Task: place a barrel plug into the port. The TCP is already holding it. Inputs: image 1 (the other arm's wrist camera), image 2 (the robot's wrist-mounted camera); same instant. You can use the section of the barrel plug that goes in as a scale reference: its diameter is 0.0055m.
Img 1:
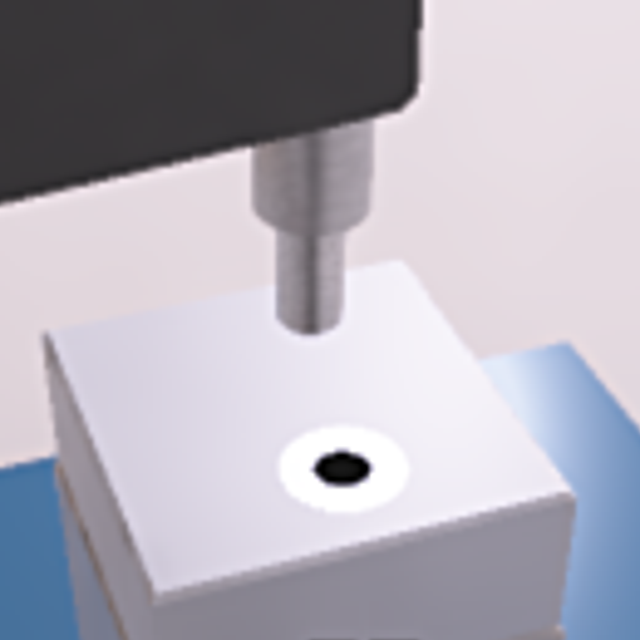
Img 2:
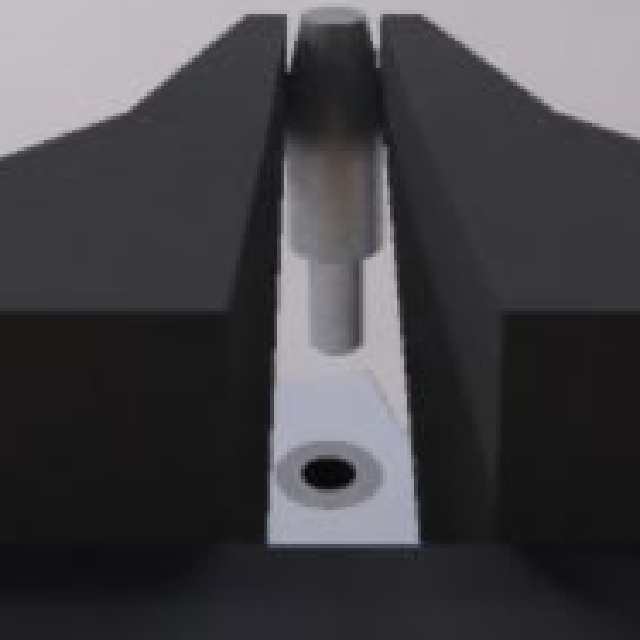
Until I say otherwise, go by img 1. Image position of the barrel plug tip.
(309, 323)

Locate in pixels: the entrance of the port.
(342, 468)

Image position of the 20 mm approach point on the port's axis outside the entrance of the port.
(344, 279)

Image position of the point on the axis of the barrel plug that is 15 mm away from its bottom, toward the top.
(312, 157)

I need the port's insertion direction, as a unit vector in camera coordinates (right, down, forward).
[-0.01, 0.74, 0.68]

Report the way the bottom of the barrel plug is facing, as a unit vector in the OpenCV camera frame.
[-0.03, 0.75, 0.67]

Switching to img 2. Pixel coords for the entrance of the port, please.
(328, 473)

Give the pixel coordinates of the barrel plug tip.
(337, 346)

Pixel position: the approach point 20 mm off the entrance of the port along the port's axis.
(329, 297)

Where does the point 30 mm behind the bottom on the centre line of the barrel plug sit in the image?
(333, 52)

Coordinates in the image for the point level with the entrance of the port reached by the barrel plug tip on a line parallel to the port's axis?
(336, 492)

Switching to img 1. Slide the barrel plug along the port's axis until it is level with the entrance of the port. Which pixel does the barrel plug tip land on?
(310, 476)

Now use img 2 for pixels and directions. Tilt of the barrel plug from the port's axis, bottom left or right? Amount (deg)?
right, 1 degree

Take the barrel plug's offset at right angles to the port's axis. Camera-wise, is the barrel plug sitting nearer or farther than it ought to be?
nearer

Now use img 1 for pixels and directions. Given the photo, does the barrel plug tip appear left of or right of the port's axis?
left
